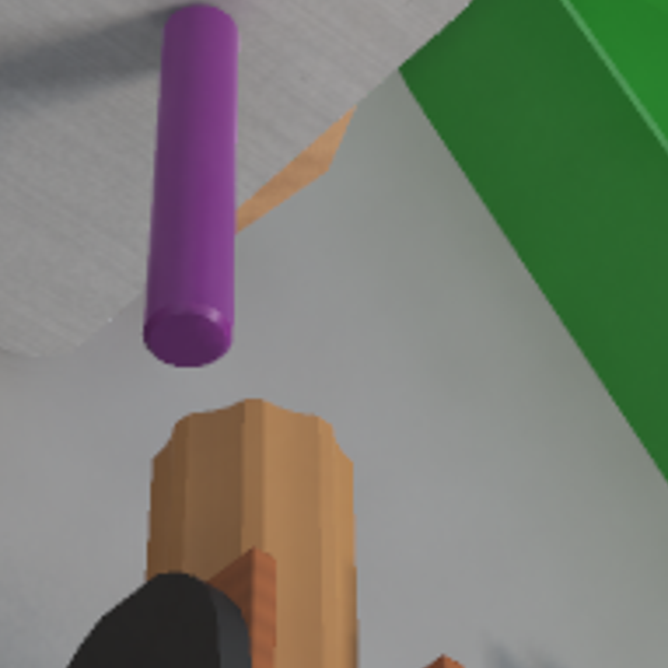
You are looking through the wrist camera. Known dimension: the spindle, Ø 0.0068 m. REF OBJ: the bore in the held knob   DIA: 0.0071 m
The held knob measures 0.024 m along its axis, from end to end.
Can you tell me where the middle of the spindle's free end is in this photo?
(187, 340)

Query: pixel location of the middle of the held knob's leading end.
(252, 463)

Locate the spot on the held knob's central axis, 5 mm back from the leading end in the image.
(251, 521)

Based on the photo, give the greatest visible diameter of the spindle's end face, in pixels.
76 px

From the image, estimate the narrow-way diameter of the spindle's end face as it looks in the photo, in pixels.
54 px

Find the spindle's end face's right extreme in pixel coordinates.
(225, 341)

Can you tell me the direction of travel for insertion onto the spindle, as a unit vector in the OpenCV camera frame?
[0.00, -0.57, 0.82]

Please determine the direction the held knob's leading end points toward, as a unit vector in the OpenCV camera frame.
[0.00, -0.61, 0.80]

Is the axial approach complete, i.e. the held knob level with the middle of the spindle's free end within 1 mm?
No

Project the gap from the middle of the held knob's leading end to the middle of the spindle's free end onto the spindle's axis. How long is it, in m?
0.0126 m

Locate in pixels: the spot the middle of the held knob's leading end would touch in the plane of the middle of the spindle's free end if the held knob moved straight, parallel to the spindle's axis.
(253, 334)

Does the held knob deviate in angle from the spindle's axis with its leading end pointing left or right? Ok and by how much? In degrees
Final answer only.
0°

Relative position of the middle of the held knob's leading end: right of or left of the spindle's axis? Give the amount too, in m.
Right, 0.0049 m

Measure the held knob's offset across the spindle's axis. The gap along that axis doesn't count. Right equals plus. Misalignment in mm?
4.9 mm

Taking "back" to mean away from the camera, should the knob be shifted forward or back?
back

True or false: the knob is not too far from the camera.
True
